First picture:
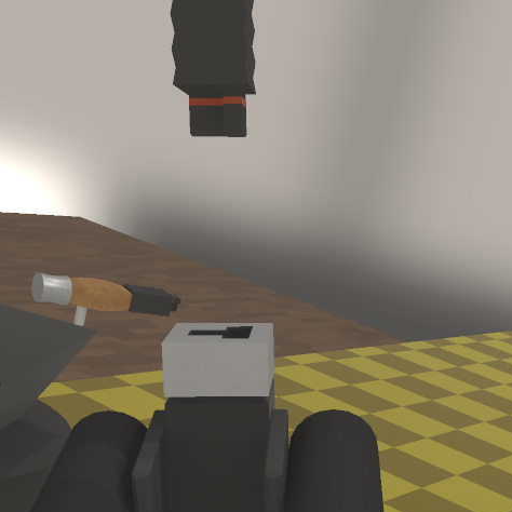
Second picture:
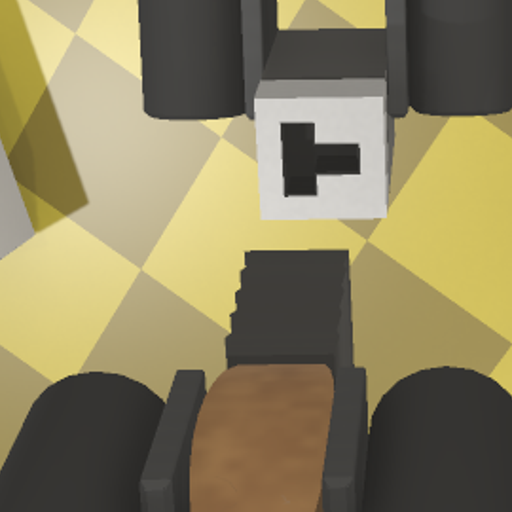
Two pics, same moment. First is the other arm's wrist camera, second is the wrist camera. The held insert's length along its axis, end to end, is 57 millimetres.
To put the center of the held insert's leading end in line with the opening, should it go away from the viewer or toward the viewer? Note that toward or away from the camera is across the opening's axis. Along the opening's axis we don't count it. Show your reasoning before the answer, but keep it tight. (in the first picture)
The first picture: tip at (217, 136), opening at (220, 332)
The second picture: tip at (305, 292), opening at (321, 159)
Let g be the gap along the axis, d the offset away from the first picture's camera, and s the offset to the right in the first picture
s ≈ 0.5 mm
In the first picture it looks 22.7 mm out along the axis: 0.98 g + 0.2 d = 22.7
In the second picture it looks 11.1 mm out along the axis: 0.32 g + 0.89 d + 0.32 s = 11.1
Solving: g = 22.3 mm, d = 4.3 mm
Final answer: toward

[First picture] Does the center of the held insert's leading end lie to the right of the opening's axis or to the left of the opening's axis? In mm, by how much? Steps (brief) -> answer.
Tip at (217, 136), opening at (220, 332)
Gap along the axis ≈ 22.3 mm
Pushed straight in, it lands at (223, 325)
Its miss has a component of 4.1 px to the right
Scale that way ≈ 8.45 px/mm
Offset = 4.1 / 8.45 = 0.5 mm
Final answer: right, 0.5 mm

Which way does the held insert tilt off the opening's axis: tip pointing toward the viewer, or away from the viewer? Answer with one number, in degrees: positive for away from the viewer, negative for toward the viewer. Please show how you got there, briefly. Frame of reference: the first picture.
If it were straight, the held insert would be seen about 89° from end-on
It's seen about 93° from end-on
Its rear end leans 93 - 89 = 4° away from the viewer, so its tip points toward the viewer
Final answer: -4
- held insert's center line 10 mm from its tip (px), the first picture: (215, 46)
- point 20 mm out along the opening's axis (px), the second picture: (305, 234)
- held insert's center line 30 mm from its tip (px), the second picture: (275, 487)
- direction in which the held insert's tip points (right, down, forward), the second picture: [-0.01, -0.44, 0.90]
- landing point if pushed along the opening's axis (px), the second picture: (322, 203)
